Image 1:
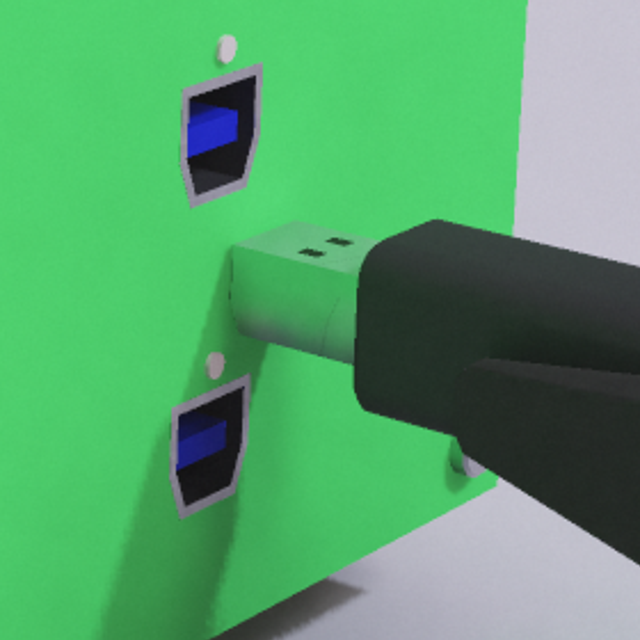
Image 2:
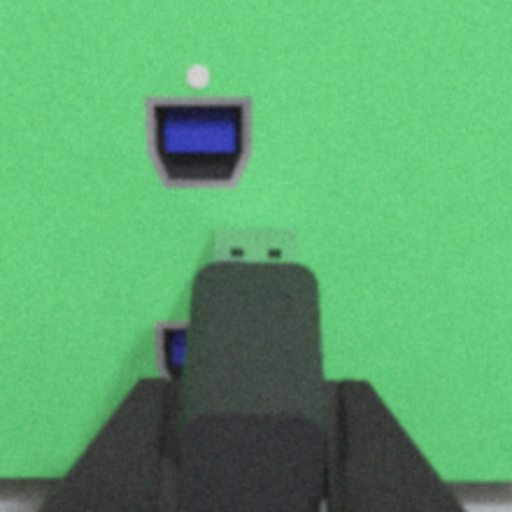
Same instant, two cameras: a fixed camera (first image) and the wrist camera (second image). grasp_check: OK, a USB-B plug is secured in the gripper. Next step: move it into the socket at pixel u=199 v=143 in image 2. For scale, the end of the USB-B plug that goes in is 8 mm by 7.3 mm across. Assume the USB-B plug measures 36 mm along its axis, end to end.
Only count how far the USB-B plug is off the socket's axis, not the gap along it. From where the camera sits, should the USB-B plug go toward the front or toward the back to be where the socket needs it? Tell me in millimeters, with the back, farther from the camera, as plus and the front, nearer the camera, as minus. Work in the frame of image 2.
-12 mm
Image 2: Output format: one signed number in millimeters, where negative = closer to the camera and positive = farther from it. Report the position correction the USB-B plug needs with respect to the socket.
-12
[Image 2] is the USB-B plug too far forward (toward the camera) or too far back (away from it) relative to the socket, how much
too far back, 12 mm
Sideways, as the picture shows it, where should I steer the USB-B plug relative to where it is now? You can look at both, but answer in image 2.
Further left
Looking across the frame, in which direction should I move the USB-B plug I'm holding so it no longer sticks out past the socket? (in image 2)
To the left.
